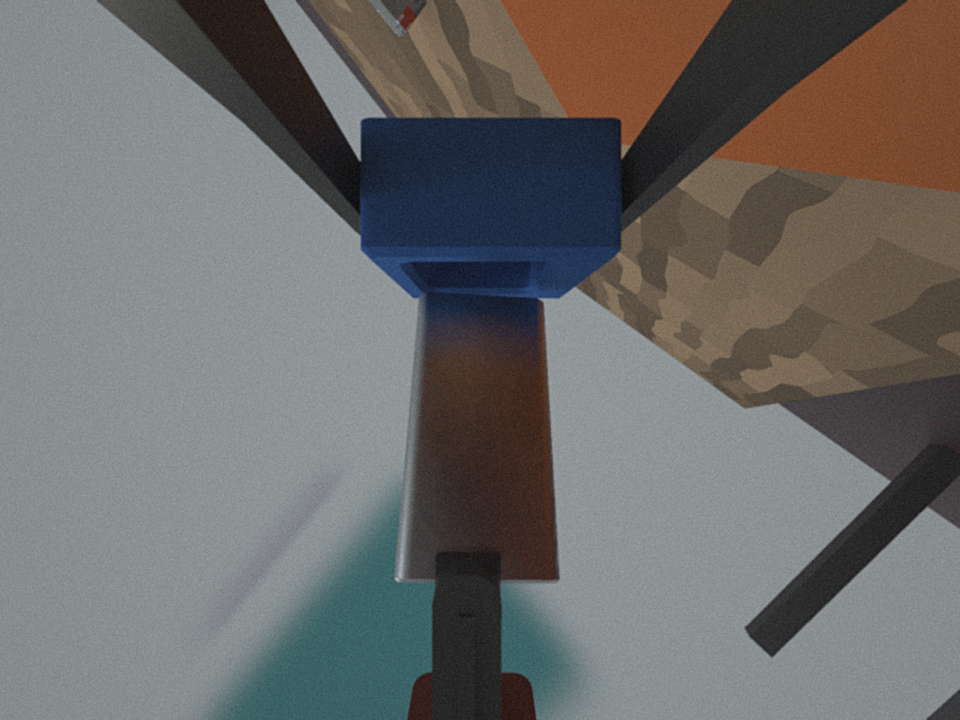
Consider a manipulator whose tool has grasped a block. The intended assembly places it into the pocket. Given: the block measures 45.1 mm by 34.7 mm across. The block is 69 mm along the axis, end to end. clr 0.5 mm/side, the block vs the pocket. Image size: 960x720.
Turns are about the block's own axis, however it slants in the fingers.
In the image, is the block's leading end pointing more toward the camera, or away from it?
Away

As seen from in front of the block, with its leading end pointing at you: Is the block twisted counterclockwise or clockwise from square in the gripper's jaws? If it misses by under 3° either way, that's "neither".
Counterclockwise

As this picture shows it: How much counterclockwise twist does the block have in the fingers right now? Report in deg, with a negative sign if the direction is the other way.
-4
